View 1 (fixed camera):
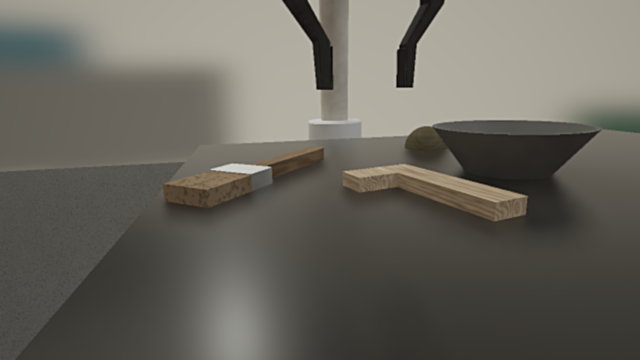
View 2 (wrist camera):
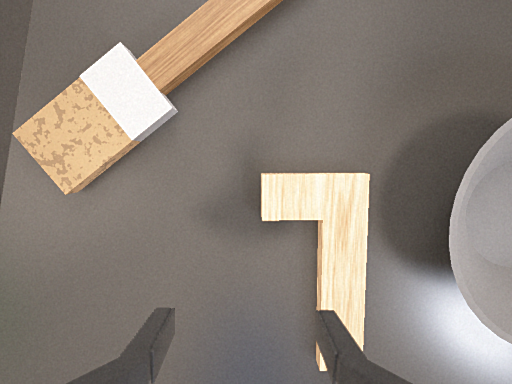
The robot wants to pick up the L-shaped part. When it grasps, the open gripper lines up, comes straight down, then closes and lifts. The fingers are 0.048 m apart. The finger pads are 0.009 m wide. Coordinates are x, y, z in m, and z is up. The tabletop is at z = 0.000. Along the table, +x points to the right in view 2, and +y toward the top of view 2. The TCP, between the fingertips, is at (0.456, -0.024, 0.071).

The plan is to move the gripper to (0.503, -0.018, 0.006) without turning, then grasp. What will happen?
It's held firmly, and lifts cleanly.
